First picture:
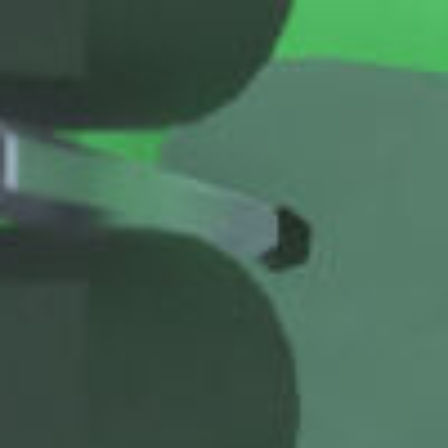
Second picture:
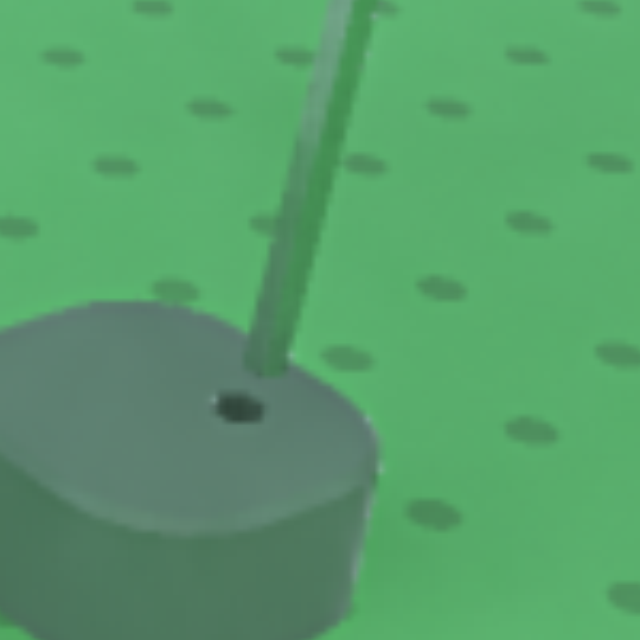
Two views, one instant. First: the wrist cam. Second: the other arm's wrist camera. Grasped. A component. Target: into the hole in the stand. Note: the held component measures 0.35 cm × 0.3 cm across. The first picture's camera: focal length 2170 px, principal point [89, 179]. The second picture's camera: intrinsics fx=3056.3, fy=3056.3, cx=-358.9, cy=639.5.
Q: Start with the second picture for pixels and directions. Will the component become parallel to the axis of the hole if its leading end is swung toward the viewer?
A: Yes

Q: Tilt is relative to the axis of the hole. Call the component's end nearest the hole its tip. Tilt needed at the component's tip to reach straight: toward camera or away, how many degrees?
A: Toward, 5°

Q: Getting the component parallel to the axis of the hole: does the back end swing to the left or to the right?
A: Left

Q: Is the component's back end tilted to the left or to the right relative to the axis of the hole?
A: Right
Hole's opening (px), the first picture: [280, 239]
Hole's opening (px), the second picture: [238, 407]
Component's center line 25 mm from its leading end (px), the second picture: [342, 47]
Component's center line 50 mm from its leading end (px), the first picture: [44, 179]
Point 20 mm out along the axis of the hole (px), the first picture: [207, 262]
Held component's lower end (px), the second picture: [264, 366]

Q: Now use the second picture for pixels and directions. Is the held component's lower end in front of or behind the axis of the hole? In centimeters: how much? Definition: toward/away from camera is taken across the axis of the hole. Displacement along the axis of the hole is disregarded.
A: 0.0 cm
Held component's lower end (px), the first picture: [252, 228]

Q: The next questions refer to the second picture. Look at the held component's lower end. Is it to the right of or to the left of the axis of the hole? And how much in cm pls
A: Right, 0.1 cm

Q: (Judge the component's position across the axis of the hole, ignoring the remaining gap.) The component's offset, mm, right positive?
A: 1 mm
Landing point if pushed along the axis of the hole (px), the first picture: [263, 225]
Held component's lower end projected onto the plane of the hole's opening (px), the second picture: [256, 407]
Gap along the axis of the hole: 0.3 cm
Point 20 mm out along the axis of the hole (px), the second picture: [284, 146]
